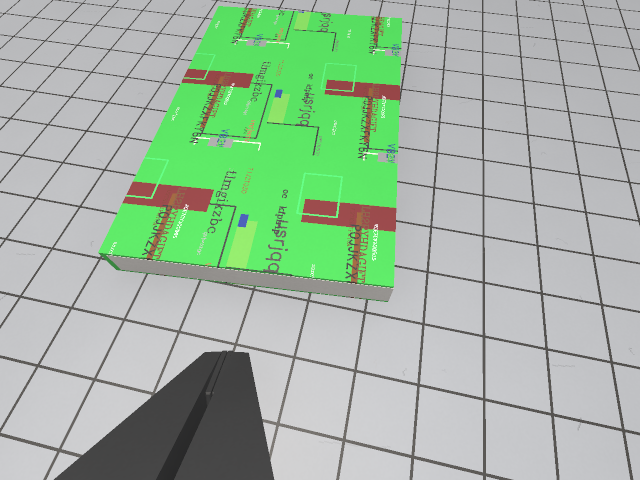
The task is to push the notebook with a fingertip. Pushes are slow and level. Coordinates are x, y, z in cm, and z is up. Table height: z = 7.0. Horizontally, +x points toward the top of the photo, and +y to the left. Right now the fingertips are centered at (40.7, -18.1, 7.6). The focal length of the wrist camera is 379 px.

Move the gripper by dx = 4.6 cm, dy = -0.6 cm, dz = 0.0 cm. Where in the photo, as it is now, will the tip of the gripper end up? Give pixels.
(262, 217)

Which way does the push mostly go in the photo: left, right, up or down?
up

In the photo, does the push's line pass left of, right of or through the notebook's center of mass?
Through it

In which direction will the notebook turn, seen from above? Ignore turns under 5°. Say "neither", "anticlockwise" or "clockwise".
neither

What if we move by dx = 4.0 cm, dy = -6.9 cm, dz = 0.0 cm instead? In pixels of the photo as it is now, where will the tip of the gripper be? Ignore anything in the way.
(458, 234)

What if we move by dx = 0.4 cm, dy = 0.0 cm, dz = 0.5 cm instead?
(226, 337)

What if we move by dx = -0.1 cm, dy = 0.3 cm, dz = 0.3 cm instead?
(214, 358)

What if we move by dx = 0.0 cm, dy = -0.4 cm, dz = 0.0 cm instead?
(243, 359)

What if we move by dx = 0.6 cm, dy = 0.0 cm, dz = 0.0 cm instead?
(231, 336)
